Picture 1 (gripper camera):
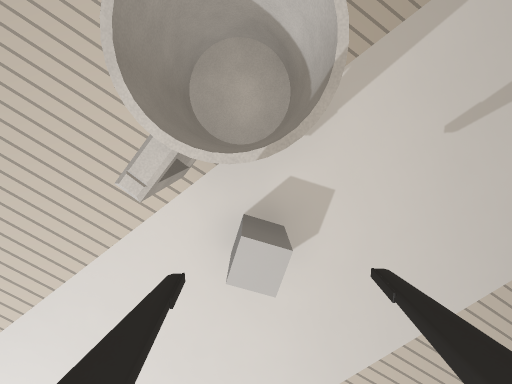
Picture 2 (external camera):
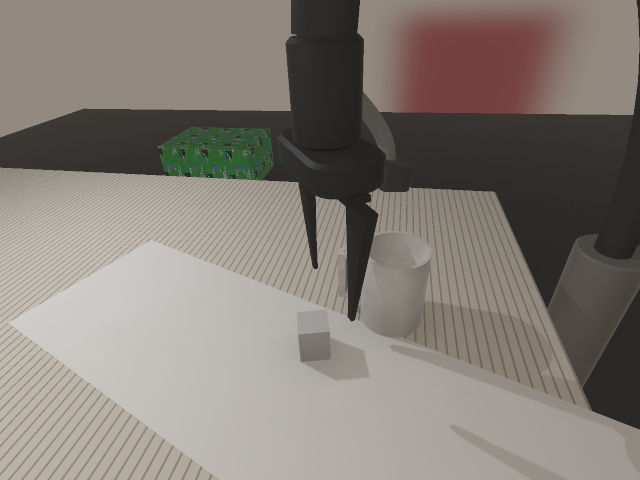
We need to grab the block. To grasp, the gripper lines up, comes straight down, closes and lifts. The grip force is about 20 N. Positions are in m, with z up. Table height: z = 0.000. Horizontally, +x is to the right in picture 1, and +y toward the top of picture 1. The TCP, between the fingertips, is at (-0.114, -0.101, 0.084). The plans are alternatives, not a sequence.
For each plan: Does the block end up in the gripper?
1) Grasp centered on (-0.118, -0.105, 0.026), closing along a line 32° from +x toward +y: No
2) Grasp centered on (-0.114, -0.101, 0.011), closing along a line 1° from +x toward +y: No
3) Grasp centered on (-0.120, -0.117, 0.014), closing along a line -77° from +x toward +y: Yes
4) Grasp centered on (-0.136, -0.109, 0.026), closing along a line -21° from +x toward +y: Yes
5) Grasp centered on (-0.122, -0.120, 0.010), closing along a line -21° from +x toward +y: Yes
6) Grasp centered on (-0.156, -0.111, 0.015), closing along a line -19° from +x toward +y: No
